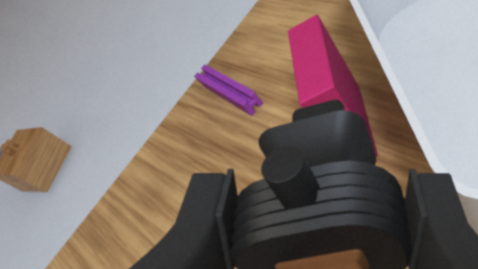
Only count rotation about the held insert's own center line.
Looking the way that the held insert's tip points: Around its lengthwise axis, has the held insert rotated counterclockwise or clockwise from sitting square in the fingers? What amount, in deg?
Counterclockwise, 17°
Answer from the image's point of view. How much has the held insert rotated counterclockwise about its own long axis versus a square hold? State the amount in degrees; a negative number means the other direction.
17
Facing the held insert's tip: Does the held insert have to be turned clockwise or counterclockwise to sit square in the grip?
Counterclockwise
